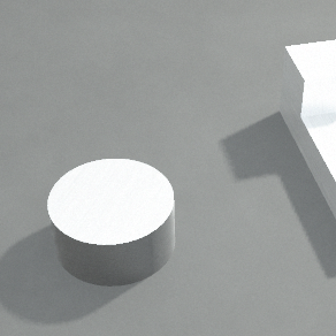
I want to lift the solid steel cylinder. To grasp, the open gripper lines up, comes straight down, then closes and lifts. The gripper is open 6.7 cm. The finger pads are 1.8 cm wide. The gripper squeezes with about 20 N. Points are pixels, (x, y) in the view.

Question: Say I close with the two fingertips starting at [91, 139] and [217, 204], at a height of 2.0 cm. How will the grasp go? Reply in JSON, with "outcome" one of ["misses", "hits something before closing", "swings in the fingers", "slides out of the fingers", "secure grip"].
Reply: {"outcome": "slides out of the fingers"}
